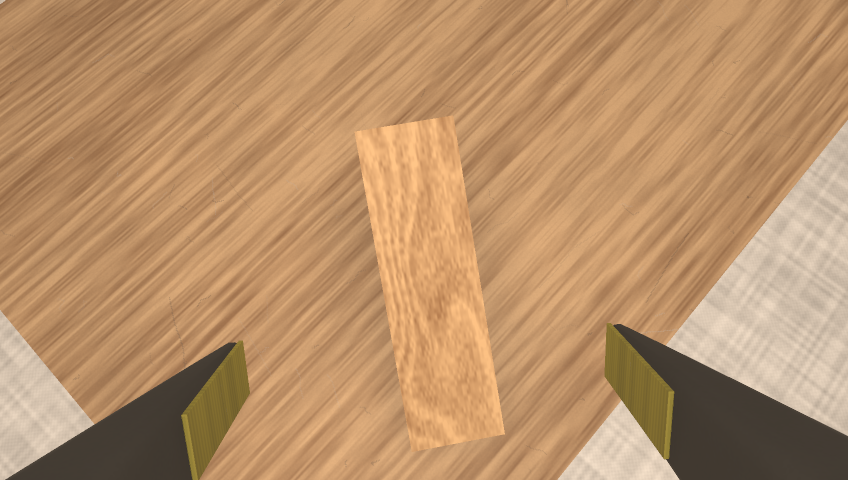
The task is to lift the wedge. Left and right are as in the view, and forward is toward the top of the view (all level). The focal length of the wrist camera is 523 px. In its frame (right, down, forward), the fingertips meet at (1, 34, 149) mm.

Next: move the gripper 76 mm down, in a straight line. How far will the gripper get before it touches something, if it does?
About 67 mm

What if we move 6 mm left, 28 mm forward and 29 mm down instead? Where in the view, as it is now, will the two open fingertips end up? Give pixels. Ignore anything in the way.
(265, 290) and (553, 276)
